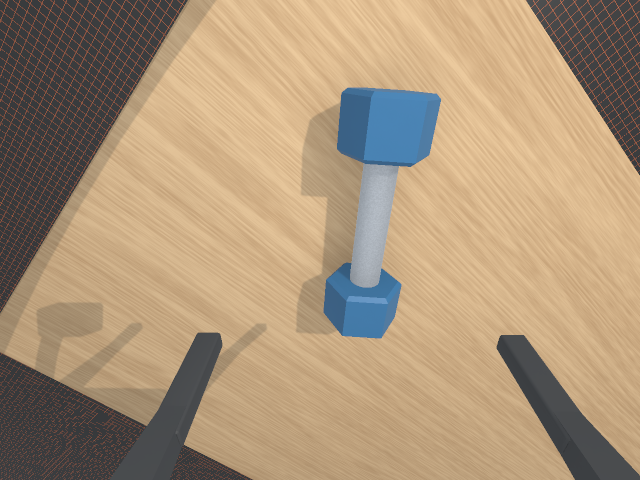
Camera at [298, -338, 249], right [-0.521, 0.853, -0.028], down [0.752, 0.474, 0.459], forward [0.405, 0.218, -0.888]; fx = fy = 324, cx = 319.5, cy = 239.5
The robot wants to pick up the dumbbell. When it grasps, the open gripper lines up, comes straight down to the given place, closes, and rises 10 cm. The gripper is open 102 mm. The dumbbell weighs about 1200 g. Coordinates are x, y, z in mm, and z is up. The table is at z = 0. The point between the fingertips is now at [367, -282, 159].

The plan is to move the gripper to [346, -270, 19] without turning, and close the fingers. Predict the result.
It swings in the fingers, since they grip too far from its center of mass.

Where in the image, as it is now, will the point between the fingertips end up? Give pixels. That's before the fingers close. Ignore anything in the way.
[373, 189]

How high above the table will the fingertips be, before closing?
19 mm
